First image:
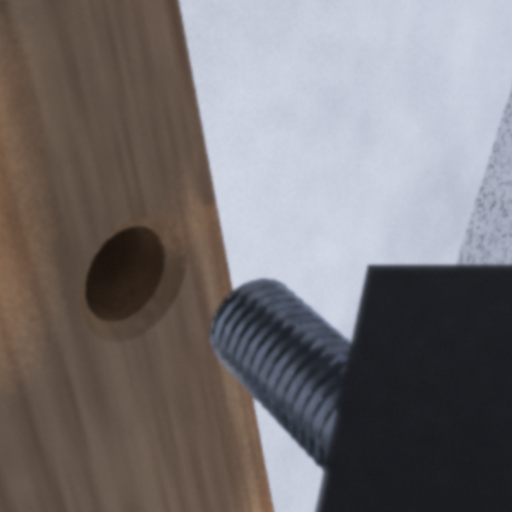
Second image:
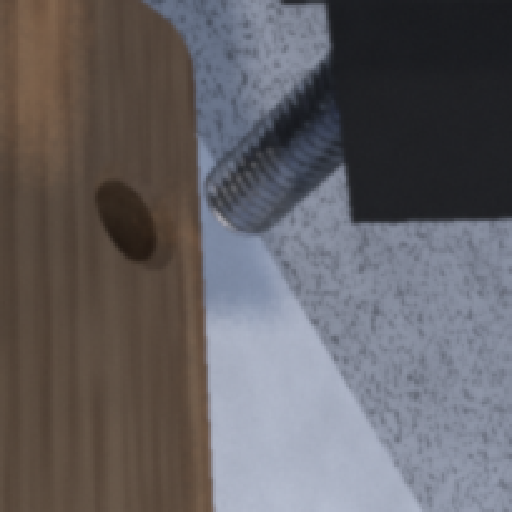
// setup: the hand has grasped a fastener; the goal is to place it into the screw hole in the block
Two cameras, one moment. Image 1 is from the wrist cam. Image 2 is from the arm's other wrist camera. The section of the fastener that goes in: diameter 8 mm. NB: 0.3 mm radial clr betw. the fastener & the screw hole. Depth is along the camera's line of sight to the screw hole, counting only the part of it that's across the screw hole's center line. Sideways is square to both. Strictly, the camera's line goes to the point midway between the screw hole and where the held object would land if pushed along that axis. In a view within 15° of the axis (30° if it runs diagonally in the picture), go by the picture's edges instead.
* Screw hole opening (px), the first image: (136, 278)
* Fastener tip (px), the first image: (250, 320)
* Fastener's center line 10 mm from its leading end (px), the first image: (311, 377)
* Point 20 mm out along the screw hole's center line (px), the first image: (308, 351)
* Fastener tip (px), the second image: (237, 202)
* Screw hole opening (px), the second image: (136, 215)
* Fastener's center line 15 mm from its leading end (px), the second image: (324, 120)
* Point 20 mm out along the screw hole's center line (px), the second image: (292, 140)
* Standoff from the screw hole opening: 11 mm
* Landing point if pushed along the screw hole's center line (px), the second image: (153, 242)
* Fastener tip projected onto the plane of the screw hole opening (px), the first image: (161, 282)
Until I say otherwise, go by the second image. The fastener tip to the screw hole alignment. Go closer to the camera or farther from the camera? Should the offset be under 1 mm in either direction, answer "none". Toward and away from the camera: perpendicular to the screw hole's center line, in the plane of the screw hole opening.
none
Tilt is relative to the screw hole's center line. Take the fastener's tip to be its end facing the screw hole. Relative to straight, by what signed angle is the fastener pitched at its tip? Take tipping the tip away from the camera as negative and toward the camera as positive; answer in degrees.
-13.0°
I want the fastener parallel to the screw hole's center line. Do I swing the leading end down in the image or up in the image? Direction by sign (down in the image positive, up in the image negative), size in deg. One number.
-12.7
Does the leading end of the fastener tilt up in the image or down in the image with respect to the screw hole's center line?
Down
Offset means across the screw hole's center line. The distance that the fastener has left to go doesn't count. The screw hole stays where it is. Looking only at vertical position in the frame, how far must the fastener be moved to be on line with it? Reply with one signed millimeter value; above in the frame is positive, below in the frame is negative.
+3 mm
